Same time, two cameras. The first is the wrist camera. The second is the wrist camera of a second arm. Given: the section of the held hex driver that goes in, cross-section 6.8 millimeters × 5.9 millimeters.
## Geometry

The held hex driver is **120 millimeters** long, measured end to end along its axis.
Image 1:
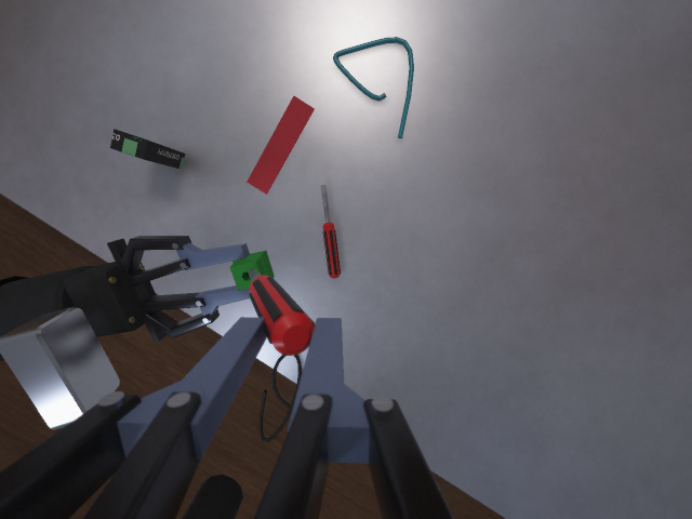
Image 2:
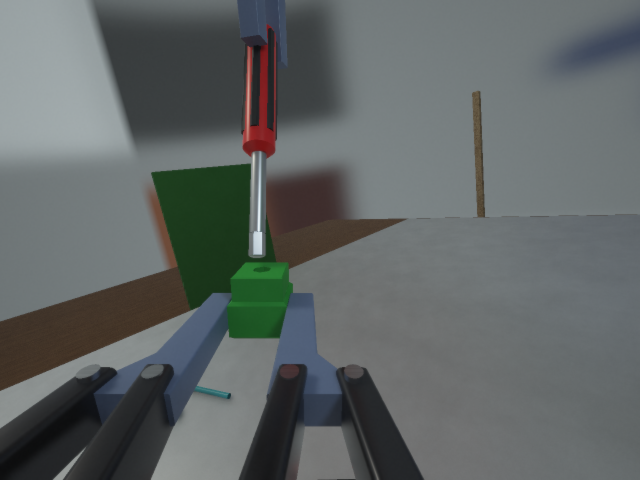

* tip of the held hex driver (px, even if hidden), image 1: [252, 271]
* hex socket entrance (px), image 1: [246, 276]
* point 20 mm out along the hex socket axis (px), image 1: [236, 287]
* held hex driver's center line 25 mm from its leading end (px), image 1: [257, 279]
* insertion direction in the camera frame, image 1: [0.02, -0.30, 0.95]
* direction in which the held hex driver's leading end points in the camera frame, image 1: [-0.41, -0.14, 0.90]
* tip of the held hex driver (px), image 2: [256, 256]
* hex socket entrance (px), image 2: [262, 269]
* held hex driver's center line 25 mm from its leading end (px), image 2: [258, 200]
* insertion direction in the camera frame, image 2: [0.00, 0.98, 0.21]
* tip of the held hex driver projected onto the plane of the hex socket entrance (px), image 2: [257, 264]
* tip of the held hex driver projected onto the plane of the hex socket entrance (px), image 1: [254, 270]

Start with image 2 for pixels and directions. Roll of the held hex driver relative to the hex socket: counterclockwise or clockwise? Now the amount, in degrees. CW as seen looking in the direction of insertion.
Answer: Unclear from this view: probably between 37° clockwise and 8° clockwise. A closer look or another angle would help.

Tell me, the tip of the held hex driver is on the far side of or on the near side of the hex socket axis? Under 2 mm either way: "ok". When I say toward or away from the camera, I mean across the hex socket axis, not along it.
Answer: far side

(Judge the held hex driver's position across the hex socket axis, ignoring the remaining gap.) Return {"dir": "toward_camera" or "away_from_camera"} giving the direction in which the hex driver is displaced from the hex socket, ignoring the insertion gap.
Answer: {"dir": "away_from_camera"}

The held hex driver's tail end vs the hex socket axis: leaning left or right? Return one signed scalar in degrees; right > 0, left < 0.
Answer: +4

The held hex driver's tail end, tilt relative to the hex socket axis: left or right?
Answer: right

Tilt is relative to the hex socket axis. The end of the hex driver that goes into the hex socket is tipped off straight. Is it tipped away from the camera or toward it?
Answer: toward

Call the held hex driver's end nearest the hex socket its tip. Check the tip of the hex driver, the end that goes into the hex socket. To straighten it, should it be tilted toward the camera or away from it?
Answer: Away from it

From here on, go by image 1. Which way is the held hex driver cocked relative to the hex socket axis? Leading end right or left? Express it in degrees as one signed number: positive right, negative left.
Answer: -25

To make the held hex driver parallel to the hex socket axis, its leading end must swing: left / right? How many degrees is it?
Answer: right, 25°

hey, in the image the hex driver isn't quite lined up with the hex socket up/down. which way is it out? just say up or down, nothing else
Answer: up

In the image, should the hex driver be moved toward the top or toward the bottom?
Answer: Bottom
